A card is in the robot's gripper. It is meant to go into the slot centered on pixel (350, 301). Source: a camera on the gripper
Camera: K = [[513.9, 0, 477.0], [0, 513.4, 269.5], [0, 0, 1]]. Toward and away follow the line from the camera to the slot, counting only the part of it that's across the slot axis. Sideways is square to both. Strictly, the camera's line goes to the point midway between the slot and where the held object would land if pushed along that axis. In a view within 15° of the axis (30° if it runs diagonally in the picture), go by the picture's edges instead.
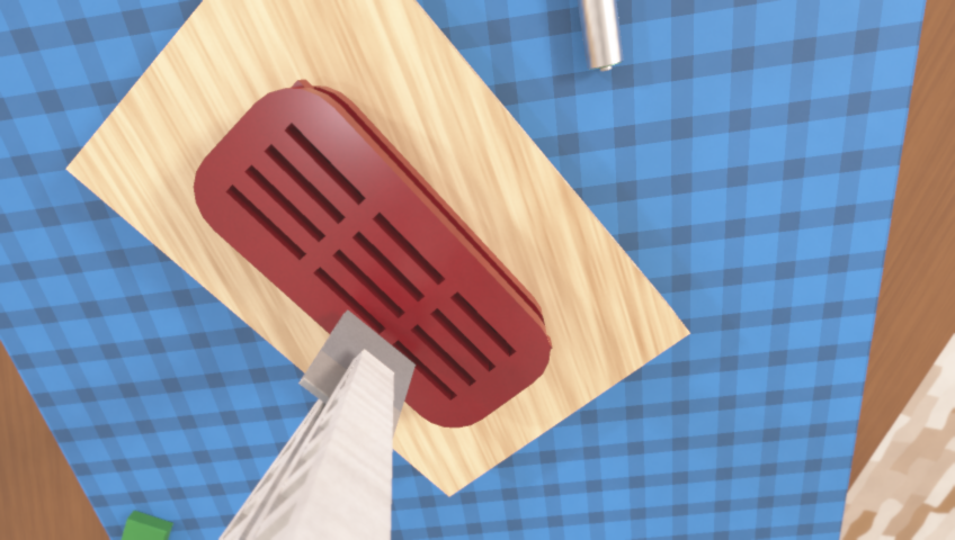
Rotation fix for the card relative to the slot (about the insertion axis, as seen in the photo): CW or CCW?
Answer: CW
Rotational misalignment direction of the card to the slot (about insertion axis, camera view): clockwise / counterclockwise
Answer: counterclockwise
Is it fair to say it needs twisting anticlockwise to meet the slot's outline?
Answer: No
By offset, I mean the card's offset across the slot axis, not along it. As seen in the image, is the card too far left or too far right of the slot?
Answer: Too far right
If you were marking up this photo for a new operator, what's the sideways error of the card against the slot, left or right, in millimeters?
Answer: Right, 12 mm
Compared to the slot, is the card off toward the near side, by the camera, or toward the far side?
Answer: Toward the far side, 5 mm.
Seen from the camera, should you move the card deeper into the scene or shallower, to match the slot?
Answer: Shallower
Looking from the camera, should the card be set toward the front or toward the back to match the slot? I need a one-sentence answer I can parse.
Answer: It should be set toward the front.
